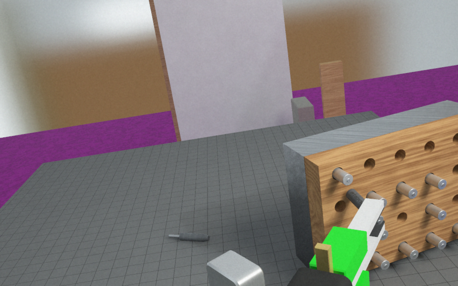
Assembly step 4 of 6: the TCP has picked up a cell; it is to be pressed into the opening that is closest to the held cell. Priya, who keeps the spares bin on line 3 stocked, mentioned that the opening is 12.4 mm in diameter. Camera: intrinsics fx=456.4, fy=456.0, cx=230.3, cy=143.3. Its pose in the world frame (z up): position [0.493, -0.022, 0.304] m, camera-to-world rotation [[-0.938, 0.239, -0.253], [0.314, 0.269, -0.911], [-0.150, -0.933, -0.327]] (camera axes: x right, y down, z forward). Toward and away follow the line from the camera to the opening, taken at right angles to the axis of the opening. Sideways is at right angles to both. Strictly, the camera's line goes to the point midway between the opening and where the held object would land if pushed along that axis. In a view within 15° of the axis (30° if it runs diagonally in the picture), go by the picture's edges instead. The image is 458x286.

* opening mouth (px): (340, 206)
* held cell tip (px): (350, 193)
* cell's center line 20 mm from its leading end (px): (362, 205)
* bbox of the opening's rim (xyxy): [334, 200, 346, 212]
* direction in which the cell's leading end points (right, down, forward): [-0.33, -0.46, 0.82]
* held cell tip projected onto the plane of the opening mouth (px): (348, 192)

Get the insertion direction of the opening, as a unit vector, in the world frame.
[0.00, -1.00, 0.00]

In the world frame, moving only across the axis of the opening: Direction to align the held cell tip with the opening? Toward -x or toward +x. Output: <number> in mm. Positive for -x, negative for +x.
-10

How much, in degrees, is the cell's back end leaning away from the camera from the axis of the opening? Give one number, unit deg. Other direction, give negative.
9

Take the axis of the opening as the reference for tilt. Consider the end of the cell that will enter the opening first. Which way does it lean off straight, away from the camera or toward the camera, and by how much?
Toward the camera, 9°

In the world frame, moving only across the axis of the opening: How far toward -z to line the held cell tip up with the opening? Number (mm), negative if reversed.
12

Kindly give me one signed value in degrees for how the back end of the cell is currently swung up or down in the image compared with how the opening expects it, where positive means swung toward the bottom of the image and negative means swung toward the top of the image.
+9°

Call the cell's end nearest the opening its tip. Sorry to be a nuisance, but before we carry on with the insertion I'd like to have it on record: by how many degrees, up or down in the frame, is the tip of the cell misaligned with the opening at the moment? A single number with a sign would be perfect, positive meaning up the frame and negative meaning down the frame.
+9°

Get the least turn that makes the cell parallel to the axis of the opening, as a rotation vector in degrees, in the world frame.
[12, 0, 0]

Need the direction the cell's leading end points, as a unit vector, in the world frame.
[-0.01, -0.98, 0.21]
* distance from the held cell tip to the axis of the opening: 16 mm
